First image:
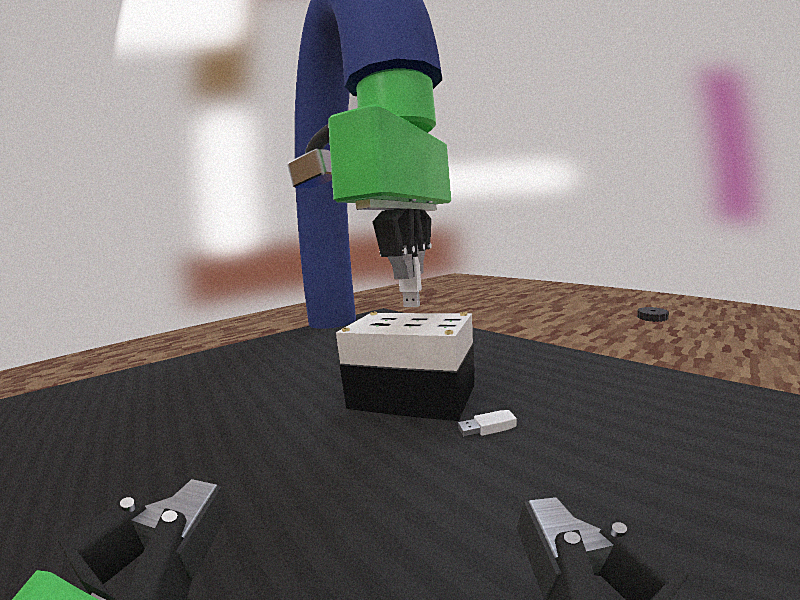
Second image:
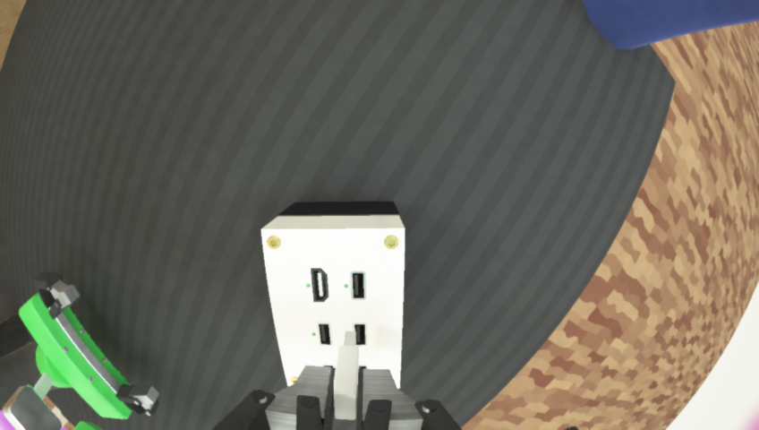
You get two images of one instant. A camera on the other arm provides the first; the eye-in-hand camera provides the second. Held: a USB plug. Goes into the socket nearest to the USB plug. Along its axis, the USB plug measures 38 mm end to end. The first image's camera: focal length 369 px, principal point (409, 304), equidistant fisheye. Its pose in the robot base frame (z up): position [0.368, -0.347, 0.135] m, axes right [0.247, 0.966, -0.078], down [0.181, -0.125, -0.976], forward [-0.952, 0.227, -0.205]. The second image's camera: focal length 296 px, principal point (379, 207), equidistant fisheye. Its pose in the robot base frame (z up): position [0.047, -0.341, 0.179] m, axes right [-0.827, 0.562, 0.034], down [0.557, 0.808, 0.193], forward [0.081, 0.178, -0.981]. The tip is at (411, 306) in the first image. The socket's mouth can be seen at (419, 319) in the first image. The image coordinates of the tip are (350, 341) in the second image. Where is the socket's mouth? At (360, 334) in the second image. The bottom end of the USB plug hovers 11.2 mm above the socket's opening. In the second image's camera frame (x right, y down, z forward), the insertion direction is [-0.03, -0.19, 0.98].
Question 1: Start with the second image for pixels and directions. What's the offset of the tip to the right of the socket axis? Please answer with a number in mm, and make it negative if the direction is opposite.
-4.2

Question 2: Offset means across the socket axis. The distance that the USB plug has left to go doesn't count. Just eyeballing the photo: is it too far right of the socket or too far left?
It's too far left.
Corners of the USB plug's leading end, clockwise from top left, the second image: (345, 330), (355, 331), (355, 352), (345, 352)
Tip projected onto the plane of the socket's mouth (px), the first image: (413, 320)
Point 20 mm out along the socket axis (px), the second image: (359, 362)
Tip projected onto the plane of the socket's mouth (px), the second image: (351, 327)
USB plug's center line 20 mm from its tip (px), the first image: (409, 280)

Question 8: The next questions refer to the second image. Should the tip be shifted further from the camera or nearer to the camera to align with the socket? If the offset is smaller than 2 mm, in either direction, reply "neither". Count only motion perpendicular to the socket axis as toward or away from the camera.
Further
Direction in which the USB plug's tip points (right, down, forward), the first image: [0.08, 0.98, 0.21]
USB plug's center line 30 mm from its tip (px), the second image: (346, 391)

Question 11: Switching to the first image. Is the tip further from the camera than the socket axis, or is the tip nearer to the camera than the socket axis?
Nearer

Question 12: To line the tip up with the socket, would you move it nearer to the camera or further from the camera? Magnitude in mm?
Further, 2.2 mm
